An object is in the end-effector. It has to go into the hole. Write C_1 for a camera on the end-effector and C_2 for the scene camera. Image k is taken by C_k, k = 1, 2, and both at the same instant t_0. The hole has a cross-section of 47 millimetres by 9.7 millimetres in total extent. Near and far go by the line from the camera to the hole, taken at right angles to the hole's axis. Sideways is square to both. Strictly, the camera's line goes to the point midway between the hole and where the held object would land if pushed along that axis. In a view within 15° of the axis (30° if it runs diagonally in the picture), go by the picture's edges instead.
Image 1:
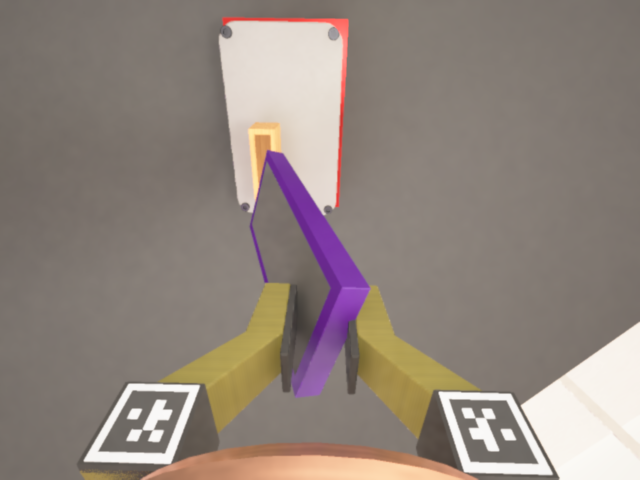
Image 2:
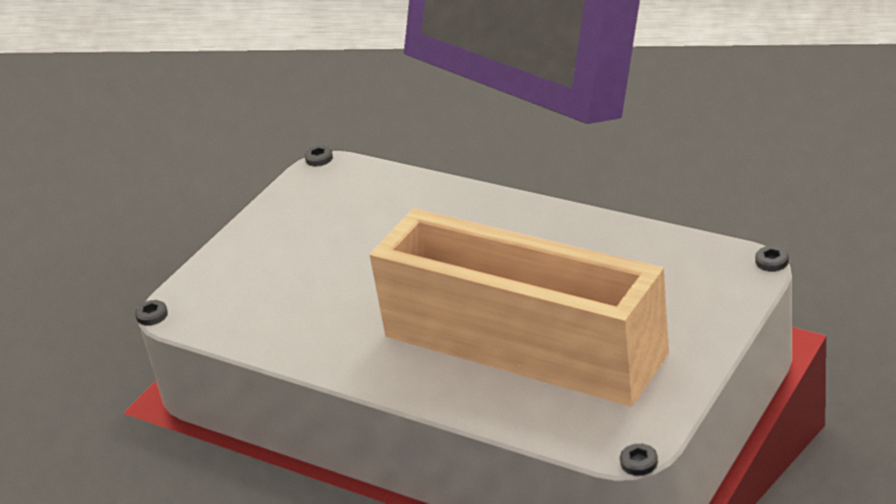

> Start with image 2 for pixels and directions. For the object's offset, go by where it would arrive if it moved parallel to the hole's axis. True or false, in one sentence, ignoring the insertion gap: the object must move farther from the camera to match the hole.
False, it must not move farther from the camera.

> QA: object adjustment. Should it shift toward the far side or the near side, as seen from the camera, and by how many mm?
Near side, 6.2 mm

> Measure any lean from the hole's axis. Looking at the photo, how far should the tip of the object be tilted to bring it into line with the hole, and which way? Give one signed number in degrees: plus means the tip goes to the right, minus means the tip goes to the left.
14.1°

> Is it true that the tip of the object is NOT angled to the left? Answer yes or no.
no

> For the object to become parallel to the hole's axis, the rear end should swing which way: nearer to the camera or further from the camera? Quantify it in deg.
Nearer, 15.4°

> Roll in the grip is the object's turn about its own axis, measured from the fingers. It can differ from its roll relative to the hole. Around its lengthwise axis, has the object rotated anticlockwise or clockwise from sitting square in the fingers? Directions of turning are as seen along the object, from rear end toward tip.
Clockwise

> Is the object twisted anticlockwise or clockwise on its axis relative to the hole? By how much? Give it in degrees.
Clockwise, 16.5°

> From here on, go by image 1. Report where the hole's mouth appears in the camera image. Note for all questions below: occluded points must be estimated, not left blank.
(264, 172)

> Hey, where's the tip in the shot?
(265, 191)

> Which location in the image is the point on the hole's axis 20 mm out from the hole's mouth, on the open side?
(258, 183)

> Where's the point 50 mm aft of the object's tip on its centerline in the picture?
(285, 240)

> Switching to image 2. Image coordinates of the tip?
(507, 85)

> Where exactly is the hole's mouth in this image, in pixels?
(512, 260)

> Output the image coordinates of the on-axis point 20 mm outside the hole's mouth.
(501, 171)

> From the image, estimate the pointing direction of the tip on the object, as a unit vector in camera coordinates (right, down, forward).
[-0.11, 0.93, 0.35]

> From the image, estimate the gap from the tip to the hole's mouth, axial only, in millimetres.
33.6 mm

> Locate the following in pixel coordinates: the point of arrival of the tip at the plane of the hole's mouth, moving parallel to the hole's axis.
(526, 239)

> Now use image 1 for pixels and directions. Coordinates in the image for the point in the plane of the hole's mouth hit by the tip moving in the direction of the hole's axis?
(275, 171)

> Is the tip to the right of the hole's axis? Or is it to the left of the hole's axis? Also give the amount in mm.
Right, 5.6 mm

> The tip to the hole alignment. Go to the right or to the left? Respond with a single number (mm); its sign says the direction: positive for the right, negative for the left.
-5.6
